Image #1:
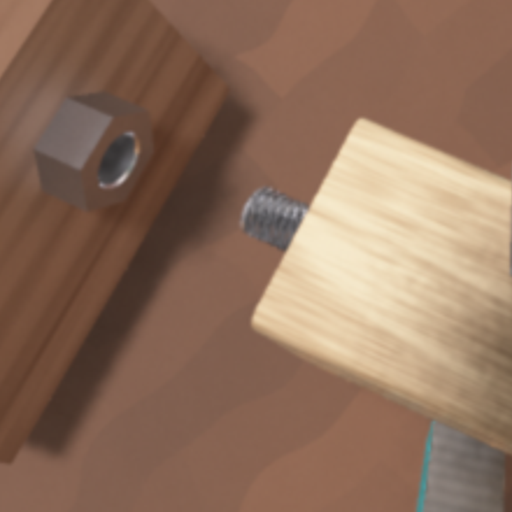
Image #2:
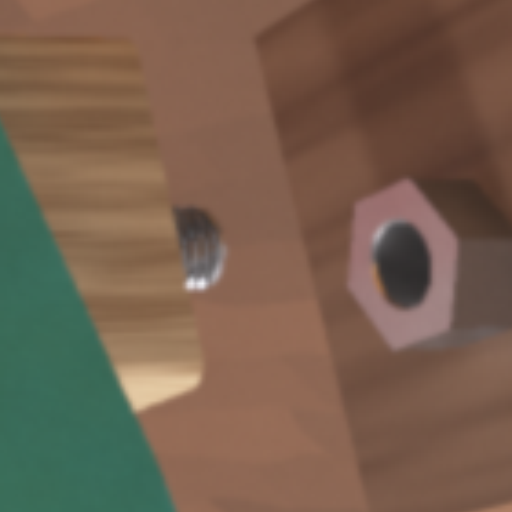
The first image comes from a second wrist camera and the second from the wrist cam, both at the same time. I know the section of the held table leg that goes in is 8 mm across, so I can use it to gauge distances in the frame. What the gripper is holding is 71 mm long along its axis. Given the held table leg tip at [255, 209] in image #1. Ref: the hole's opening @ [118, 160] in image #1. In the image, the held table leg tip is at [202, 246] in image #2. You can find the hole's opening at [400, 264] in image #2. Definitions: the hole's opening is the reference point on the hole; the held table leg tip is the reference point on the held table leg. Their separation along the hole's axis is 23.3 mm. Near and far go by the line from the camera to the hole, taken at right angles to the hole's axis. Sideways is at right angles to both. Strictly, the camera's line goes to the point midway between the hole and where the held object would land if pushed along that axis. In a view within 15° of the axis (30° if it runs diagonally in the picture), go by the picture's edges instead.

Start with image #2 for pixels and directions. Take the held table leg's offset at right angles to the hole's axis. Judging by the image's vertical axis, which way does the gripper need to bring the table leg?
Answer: Down

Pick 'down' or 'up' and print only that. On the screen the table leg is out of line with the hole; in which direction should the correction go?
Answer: down

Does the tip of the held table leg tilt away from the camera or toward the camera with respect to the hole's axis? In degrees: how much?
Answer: 0°

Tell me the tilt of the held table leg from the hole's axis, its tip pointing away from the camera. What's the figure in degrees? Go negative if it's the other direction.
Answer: 0

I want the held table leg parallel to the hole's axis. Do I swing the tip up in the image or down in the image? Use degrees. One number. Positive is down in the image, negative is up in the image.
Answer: 0

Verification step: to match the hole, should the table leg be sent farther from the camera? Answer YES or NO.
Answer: NO
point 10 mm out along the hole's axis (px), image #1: [171, 183]
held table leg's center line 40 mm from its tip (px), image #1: [489, 313]
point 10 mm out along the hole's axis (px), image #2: [324, 265]
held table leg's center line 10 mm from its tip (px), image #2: [119, 247]
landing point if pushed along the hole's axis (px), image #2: [383, 245]
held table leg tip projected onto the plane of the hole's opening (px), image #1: [131, 155]

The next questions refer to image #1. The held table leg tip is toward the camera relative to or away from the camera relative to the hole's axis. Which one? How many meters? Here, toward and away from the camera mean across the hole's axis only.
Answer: away, 0.0027 m

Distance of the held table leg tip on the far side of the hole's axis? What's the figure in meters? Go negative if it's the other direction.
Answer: +0.0027
